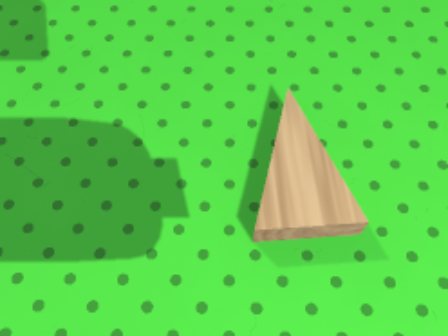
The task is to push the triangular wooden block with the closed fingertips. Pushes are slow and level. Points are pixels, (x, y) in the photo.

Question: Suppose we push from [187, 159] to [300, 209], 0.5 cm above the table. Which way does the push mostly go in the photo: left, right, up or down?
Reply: right

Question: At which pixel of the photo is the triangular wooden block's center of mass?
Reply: [300, 182]

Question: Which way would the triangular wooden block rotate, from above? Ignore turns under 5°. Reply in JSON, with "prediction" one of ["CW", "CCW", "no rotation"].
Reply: {"prediction": "CCW"}
